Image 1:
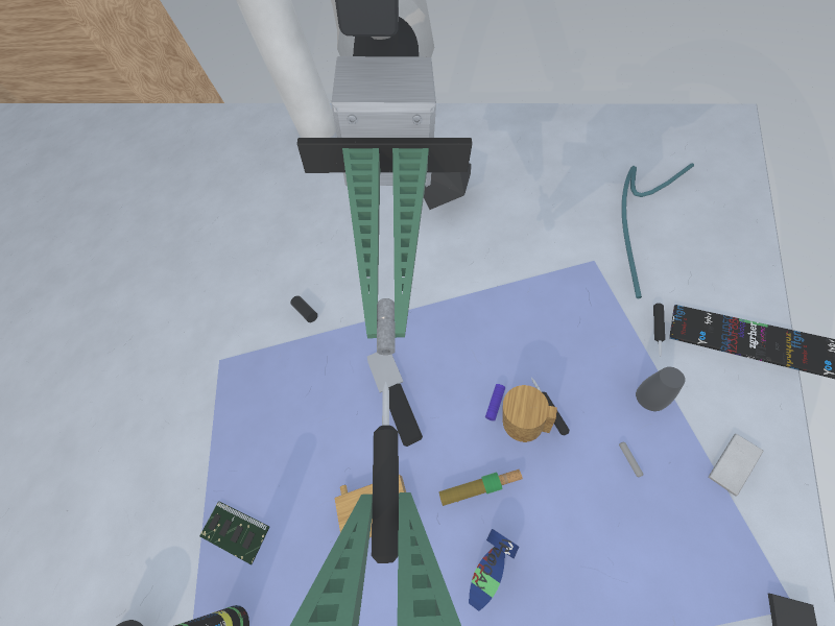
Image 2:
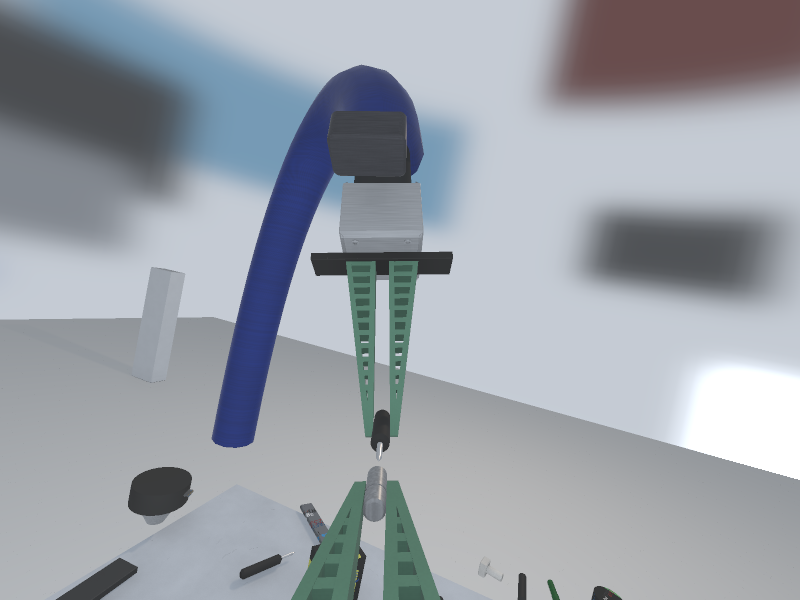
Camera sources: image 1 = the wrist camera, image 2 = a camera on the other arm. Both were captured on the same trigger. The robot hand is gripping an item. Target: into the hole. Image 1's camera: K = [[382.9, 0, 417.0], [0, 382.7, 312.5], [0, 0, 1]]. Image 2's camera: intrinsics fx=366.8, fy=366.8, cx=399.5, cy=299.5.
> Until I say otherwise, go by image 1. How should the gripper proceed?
It's lined up and straight, so push it straight in.
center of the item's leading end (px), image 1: (385, 381)
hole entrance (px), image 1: (385, 351)
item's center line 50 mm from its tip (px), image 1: (385, 525)
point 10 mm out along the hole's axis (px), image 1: (385, 374)
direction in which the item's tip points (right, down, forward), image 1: [-0.04, -0.87, 0.49]
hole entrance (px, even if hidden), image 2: (377, 475)
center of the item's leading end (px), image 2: (378, 460)
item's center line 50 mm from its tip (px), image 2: (382, 422)
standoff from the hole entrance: 12.9 mm
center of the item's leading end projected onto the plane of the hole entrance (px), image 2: (377, 475)
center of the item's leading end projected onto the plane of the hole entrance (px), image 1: (385, 351)

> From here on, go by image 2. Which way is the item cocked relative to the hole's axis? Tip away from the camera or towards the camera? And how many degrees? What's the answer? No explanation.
0°
